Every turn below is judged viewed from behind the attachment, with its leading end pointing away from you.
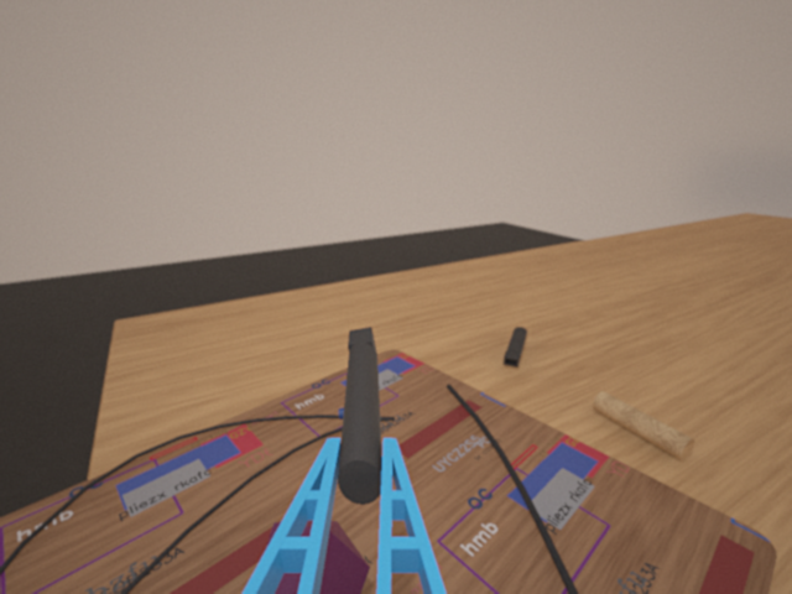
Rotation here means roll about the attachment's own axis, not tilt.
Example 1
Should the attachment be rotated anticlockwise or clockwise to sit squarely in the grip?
Clockwise
